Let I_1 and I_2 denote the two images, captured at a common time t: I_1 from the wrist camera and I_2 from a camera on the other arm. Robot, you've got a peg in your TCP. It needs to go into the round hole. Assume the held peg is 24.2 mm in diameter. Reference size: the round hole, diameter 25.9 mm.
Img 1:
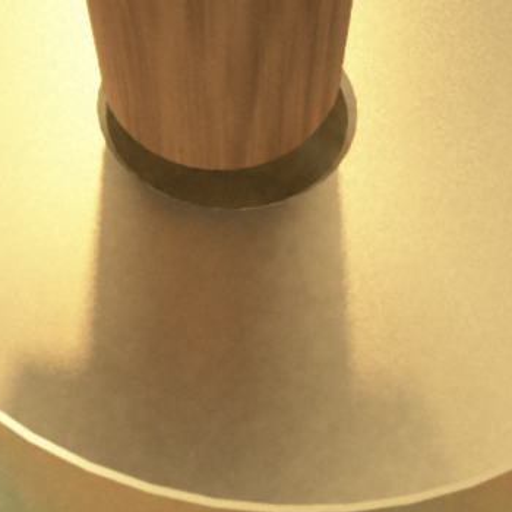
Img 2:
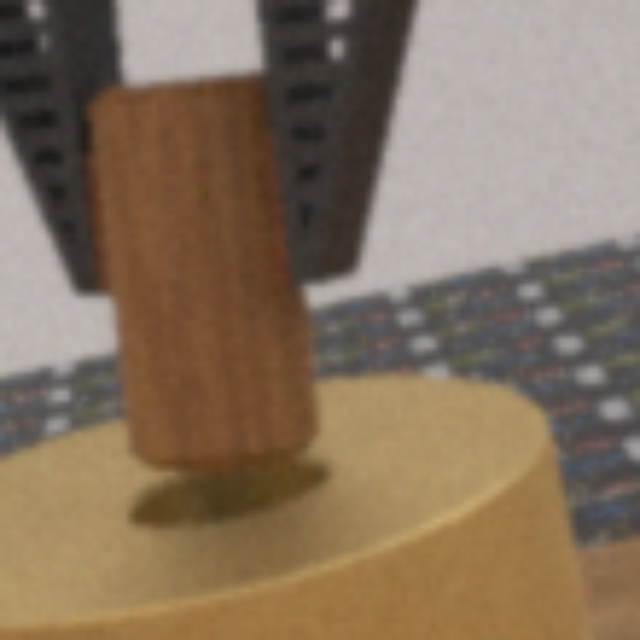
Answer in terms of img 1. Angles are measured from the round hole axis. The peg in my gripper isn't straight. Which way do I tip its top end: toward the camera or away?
Away from the camera.
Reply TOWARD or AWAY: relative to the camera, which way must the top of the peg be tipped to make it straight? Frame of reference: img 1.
AWAY
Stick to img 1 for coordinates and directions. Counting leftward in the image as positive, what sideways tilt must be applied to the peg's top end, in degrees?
-2°
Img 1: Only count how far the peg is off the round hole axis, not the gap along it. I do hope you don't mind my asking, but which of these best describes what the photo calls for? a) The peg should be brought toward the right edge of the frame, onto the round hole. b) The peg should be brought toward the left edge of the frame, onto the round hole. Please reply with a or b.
a
